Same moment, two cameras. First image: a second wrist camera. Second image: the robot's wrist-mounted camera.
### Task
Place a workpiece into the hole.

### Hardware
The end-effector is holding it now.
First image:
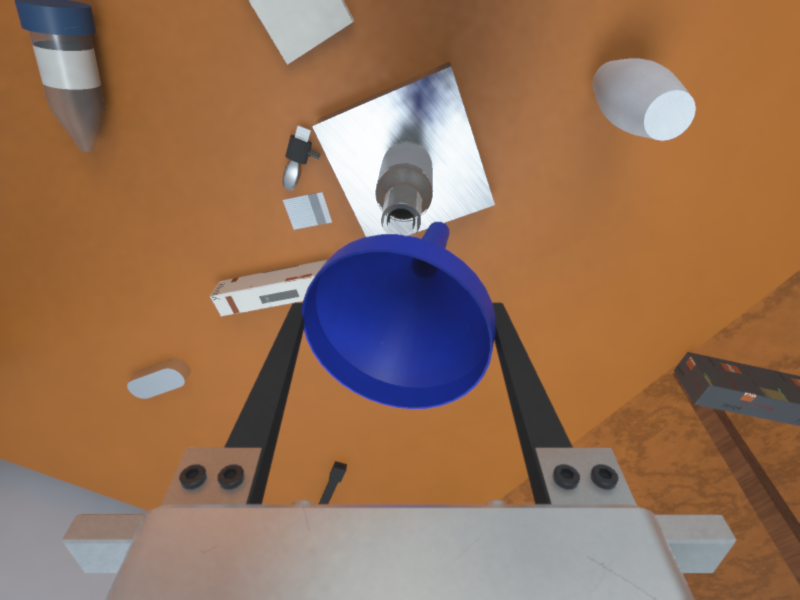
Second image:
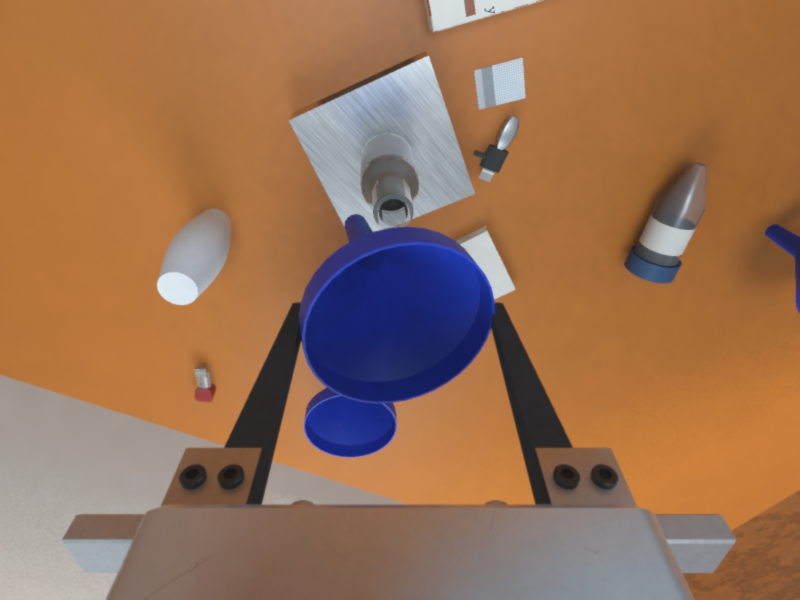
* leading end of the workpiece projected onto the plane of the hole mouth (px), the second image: (355, 214)
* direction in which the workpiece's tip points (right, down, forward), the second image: [-0.25, -0.56, 0.79]
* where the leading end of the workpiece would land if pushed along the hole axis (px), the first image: (438, 221)
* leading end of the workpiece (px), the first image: (438, 231)
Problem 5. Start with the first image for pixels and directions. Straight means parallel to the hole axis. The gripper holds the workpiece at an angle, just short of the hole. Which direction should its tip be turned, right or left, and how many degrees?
Left, 11.4 degrees
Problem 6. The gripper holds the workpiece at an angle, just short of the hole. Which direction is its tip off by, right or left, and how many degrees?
Right, 11.4 degrees
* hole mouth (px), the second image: (393, 212)
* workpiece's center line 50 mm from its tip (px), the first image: (413, 290)
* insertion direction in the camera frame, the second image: [-0.05, -0.57, 0.82]
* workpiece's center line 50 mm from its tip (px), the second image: (381, 284)
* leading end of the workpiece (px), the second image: (355, 224)
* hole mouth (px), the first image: (400, 221)
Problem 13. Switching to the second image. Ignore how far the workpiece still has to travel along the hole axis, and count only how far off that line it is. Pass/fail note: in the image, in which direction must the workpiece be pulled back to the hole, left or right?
Right
